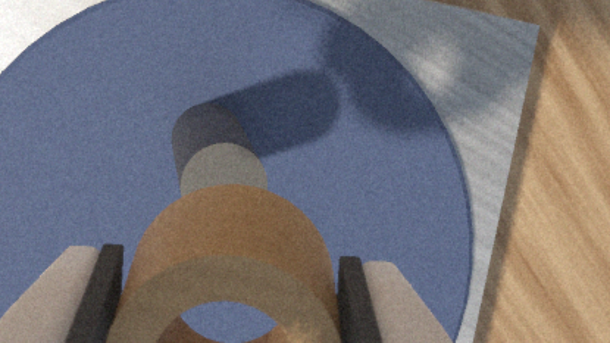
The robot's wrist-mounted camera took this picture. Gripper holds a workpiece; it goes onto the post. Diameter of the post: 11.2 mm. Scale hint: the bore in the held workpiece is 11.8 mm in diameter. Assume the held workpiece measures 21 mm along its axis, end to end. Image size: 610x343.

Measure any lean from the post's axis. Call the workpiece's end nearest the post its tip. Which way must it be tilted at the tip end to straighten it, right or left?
left

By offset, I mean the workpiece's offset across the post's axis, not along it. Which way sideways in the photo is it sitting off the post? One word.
left

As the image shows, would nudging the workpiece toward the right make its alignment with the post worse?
No

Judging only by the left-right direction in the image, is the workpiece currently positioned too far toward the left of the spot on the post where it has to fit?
Yes

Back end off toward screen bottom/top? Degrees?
Toward screen bottom, 4°
